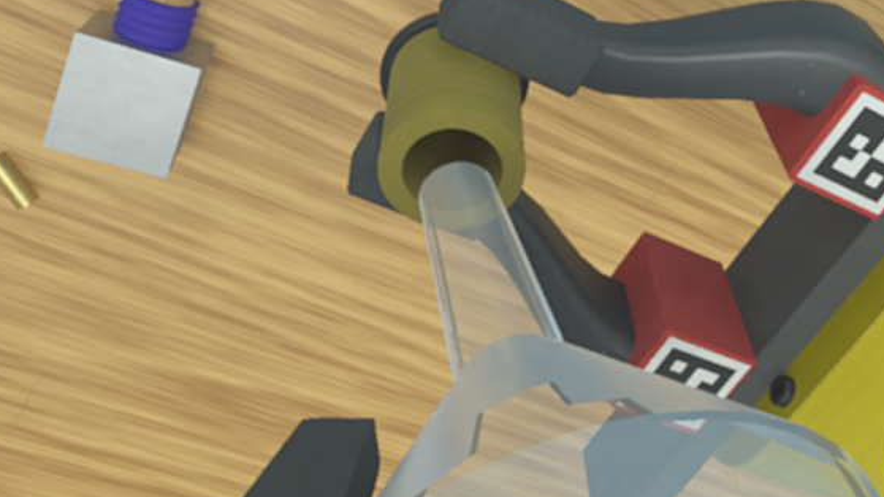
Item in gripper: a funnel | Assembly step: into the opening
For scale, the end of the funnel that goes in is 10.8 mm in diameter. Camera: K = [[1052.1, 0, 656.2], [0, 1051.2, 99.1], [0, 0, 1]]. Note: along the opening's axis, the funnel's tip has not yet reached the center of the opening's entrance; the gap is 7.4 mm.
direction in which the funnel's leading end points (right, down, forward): [-0.33, -0.49, 0.81]
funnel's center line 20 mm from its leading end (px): [492, 307]
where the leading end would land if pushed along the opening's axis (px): [457, 158]
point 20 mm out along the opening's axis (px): [449, 276]
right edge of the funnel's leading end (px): [494, 190]
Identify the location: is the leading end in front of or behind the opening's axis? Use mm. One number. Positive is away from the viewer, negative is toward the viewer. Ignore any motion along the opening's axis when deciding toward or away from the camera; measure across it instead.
-1.8
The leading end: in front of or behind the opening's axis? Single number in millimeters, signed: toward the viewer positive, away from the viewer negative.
1.8
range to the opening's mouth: 13.0 cm
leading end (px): [457, 194]
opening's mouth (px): [452, 170]
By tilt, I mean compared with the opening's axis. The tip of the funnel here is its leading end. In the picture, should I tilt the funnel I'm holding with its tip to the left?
No
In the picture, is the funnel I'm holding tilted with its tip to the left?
Yes
